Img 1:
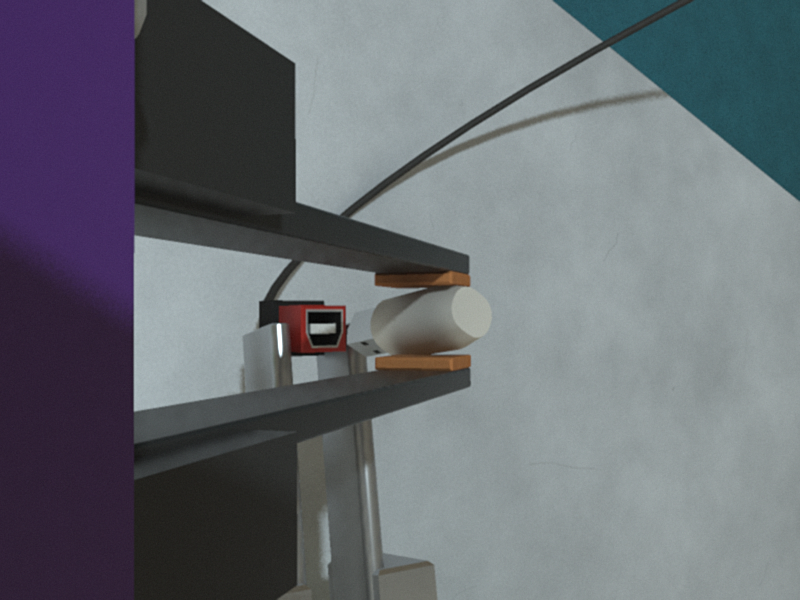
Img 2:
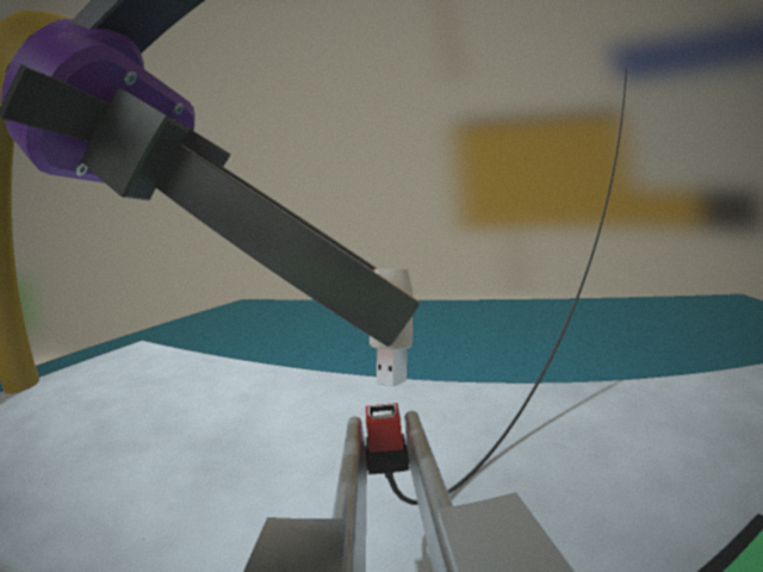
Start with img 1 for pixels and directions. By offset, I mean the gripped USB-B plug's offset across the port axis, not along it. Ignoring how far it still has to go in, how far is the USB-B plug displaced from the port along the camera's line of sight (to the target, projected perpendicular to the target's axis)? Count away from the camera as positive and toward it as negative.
+3 mm

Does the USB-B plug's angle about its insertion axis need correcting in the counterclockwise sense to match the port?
Yes.

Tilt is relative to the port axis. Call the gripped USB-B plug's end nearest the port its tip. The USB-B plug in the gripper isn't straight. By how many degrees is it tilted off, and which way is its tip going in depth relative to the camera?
6°, tip toward the camera

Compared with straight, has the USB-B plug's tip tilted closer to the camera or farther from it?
Closer to the camera.

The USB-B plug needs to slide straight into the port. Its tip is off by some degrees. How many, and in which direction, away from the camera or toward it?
6 degrees, toward the camera.

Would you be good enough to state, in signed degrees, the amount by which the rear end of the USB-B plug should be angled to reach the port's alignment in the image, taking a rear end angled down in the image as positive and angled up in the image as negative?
+8°

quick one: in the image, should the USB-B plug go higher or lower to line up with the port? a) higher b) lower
a
